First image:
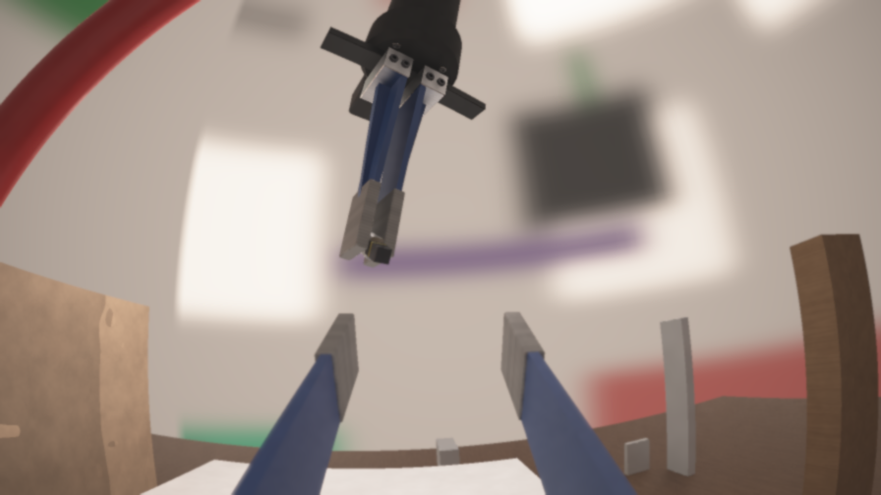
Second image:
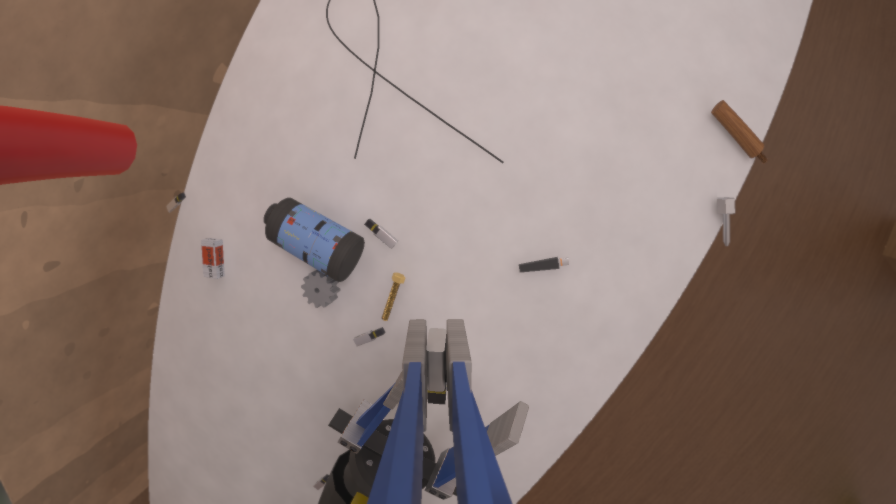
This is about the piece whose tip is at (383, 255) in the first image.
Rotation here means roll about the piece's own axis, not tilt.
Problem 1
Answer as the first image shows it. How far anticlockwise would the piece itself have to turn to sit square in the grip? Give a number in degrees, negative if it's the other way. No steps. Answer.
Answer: -6
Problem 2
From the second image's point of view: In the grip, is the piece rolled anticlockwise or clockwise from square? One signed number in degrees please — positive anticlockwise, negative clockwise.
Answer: -6
